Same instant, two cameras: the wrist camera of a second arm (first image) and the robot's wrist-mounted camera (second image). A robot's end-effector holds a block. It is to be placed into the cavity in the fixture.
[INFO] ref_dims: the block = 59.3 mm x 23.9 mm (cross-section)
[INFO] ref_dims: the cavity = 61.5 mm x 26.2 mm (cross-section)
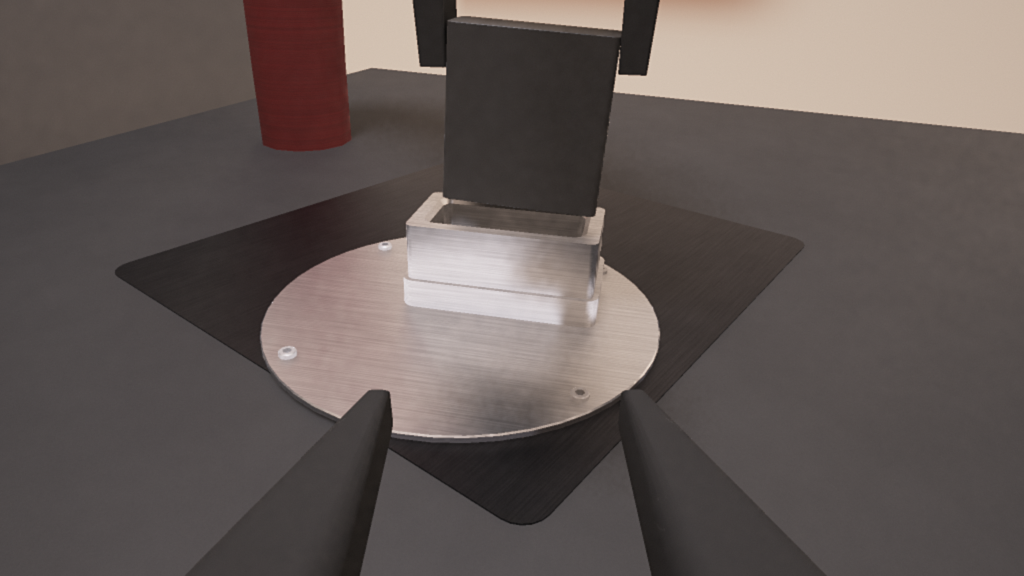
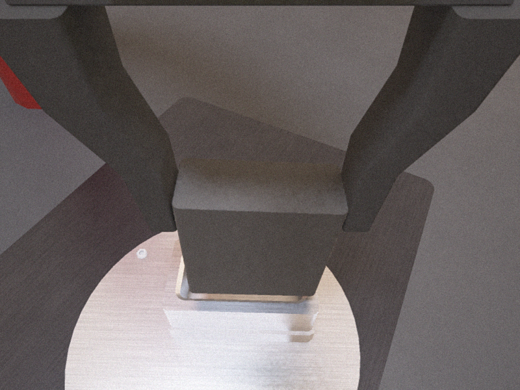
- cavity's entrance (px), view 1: [509, 216]
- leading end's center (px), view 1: [521, 197]
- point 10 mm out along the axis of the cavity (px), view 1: [509, 192]
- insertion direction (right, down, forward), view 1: [-0.03, 0.88, 0.47]
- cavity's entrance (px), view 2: [242, 273]
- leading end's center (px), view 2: [253, 271]
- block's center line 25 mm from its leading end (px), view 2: [255, 243]
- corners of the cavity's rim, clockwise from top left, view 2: [186, 250], [300, 253], [303, 300], [178, 296]
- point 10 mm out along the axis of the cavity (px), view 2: [241, 264]
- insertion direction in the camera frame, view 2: [-0.02, 0.64, 0.77]
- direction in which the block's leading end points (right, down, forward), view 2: [-0.06, 0.65, 0.76]
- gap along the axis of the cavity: 9.7 mm
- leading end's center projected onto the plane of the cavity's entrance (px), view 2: [252, 280]
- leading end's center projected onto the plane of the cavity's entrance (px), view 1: [520, 220]

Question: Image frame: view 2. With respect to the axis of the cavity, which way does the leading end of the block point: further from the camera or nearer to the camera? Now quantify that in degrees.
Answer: 0°

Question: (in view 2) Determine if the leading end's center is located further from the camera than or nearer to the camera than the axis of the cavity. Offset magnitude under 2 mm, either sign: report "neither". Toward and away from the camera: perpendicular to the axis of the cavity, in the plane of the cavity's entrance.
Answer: nearer

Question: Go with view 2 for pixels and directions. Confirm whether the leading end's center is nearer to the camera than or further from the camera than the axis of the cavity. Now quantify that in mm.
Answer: nearer, 4.1 mm

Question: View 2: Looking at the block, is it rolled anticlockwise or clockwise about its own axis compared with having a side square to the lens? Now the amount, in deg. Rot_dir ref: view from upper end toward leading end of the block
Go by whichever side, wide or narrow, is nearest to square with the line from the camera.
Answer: anticlockwise, 4°

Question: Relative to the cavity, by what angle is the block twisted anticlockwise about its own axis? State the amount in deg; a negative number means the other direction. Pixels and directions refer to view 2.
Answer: 1

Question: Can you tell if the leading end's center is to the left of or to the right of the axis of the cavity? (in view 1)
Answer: right

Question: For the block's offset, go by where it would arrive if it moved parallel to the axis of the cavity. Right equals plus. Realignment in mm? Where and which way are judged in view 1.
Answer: -4.9 mm
